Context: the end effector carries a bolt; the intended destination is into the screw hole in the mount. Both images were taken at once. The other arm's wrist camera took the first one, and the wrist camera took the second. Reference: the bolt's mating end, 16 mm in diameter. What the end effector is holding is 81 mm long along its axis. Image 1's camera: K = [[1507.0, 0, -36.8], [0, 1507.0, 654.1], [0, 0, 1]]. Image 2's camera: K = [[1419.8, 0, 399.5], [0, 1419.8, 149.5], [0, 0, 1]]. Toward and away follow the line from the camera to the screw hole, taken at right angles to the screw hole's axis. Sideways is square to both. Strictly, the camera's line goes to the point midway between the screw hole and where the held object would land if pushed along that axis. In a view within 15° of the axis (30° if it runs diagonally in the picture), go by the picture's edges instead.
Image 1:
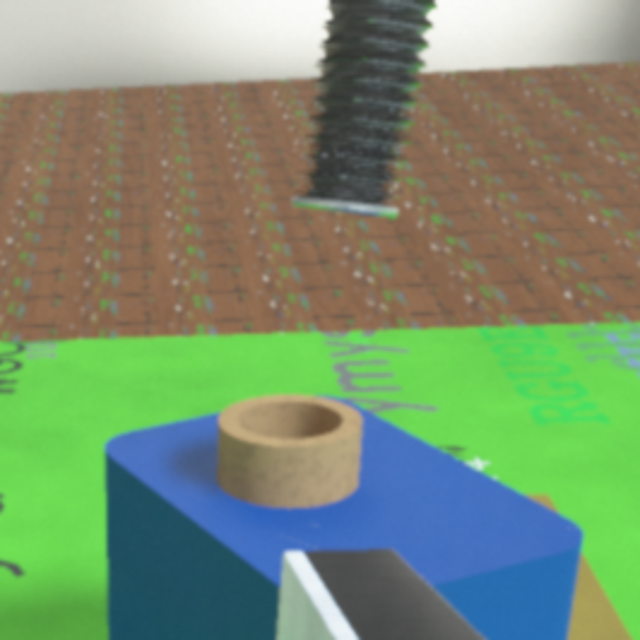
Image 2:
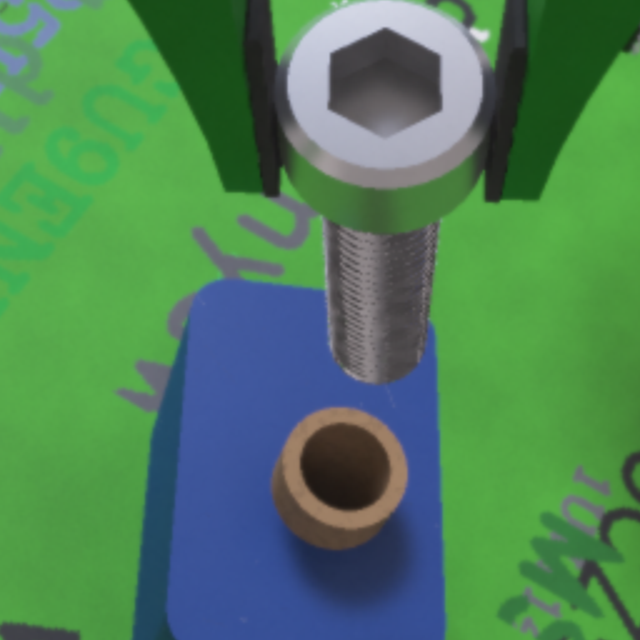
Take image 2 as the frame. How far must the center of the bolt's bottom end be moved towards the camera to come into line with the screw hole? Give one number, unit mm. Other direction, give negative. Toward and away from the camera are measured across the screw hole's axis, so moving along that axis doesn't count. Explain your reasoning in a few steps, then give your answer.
Image 2: bottom at (378, 339), screw hole at (345, 466)
Image 1: bottom at (343, 211), screw hole at (289, 419)
Let g be the gap along the axis, d the offset away from image 2's camera, and s the offset to the right in image 2
s ≈ -5.8 mm
In image 2 it looks 19.7 mm out along the axis: 0.45 g + 0.89 d + 0.02 s = 19.7
In image 1 it looks 30.0 mm out along the axis: 0.93 g - 0.36 d - 0.04 s = 30.0
Solving: g = 34.0 mm, d = 5.1 mm
Final answer: 5.1
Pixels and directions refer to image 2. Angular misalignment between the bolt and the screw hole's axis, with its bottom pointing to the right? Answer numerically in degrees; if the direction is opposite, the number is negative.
9
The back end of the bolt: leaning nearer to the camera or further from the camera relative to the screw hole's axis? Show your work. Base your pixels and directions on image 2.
Bottom at (378, 339)
50 mm back along its center line: (381, 205)
If it were straight, that would be at (472, 166)
The difference has a component of 69.8 px nearer to the camera
At about 5.98 px/mm, that's 69.8 / 5.98 = 11.7 mm
Its back end leans asin(11.7 / 50) = 14° that way, so its bottom points further from the camera
Final answer: Nearer
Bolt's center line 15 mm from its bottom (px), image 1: (363, 103)
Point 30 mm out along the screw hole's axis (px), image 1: (298, 231)
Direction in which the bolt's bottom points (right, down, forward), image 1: [-0.11, 0.95, 0.30]
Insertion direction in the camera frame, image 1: [0.06, 0.87, 0.50]
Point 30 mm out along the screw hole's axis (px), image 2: (389, 392)
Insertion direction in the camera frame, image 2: [-0.26, 0.57, 0.78]
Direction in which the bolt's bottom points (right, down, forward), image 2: [-0.02, 0.47, 0.88]
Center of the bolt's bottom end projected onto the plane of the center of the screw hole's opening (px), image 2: (330, 427)
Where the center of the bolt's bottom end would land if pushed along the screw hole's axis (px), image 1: (330, 430)
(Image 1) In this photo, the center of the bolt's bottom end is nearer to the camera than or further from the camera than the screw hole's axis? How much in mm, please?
4.4 mm nearer
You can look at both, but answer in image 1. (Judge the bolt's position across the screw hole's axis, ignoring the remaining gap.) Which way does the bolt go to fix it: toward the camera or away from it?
Away from the camera, 4.4 mm.
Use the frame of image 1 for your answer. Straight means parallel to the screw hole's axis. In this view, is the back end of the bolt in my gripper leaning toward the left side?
No
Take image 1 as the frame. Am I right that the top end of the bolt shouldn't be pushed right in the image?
Yes
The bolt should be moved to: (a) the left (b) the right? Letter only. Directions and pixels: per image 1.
a
